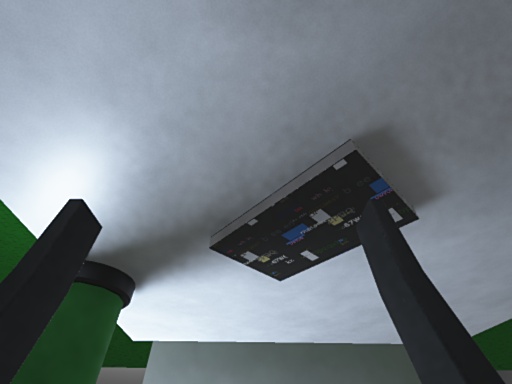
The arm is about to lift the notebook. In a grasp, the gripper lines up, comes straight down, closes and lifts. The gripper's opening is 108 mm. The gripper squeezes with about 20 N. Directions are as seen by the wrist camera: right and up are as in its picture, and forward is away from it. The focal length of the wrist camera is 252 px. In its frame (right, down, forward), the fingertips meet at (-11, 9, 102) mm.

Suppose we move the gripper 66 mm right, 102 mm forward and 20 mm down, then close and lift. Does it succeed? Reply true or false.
false

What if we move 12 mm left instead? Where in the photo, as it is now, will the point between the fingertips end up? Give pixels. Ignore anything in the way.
(199, 214)

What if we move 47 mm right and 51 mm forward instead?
(315, 207)
